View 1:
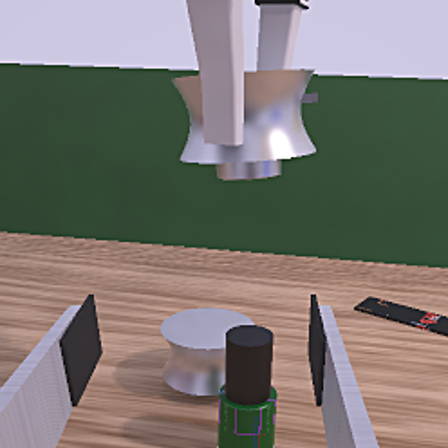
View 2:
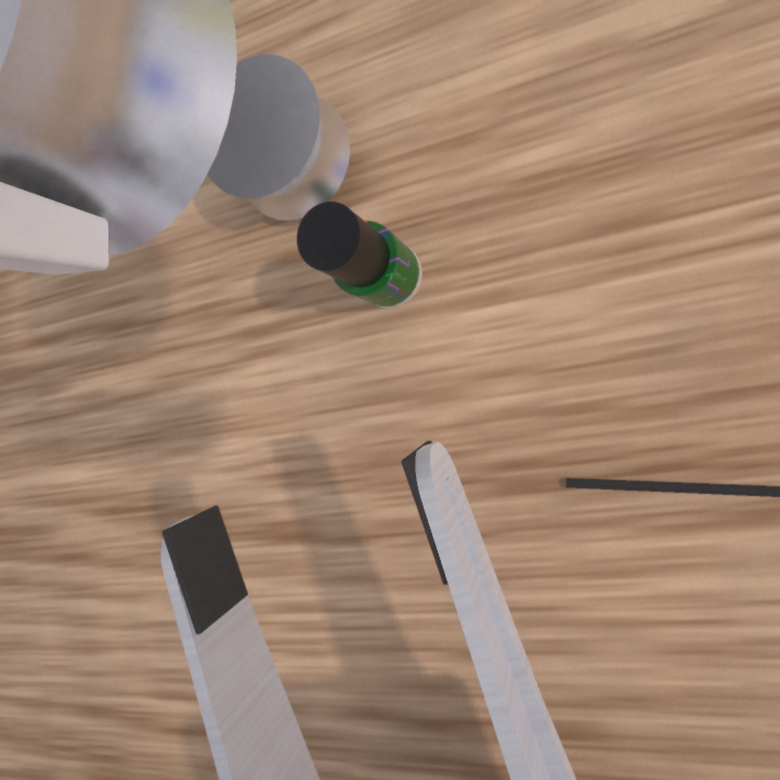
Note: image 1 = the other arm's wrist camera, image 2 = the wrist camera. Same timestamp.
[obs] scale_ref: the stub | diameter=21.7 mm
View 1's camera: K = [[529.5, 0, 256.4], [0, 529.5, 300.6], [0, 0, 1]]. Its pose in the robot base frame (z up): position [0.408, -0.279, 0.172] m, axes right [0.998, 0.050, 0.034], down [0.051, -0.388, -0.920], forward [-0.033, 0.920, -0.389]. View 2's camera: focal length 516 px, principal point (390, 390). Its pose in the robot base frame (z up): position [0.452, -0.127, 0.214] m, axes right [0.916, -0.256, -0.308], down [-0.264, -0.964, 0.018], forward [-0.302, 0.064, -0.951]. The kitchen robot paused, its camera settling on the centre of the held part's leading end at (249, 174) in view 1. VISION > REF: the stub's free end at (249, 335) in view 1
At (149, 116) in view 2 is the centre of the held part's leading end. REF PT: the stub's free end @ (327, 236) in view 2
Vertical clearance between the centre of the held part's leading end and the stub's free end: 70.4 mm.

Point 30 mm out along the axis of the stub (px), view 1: (251, 272)
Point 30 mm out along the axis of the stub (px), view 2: (278, 205)
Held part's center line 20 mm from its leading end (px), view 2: (38, 54)
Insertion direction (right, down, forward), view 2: [0.31, -0.02, 0.95]
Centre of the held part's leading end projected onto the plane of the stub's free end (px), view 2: (317, 225)
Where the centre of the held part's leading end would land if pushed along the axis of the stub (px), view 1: (244, 330)
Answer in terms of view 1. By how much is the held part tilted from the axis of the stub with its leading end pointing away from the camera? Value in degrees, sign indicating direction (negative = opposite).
-2
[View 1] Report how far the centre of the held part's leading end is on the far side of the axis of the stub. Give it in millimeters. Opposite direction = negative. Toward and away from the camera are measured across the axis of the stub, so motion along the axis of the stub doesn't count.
4.8
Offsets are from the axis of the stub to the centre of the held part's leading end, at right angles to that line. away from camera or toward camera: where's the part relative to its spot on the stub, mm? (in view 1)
away from camera, 4.8 mm
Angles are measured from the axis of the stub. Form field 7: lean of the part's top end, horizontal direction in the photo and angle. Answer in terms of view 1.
Left, 6°
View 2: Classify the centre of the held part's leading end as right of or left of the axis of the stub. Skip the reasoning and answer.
Left
